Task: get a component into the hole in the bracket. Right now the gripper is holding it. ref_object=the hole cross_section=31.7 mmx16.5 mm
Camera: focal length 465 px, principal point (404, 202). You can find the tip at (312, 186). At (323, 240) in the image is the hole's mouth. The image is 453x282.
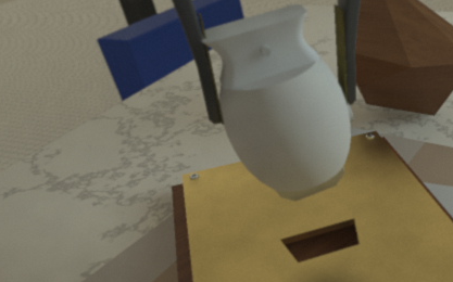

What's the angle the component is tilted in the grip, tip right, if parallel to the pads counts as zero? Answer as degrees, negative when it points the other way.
12
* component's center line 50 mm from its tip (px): (265, 56)
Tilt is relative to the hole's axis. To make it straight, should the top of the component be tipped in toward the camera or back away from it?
It should be tipped 2 degrees back away from the camera.
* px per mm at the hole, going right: 2.5
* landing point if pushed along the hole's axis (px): (321, 240)
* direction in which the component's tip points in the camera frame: [0.15, 0.75, 0.64]
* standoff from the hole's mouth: 26.5 mm
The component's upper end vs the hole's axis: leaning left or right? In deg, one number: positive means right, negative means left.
-8
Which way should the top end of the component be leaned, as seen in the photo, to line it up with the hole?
Right
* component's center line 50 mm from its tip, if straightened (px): (288, 50)
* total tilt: 8°
